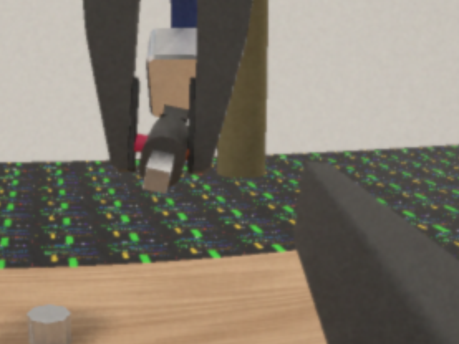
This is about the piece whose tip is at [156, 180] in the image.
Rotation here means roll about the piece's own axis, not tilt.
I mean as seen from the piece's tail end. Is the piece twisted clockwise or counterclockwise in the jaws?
counterclockwise
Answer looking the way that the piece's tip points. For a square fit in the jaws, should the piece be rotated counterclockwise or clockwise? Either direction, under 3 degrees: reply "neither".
clockwise
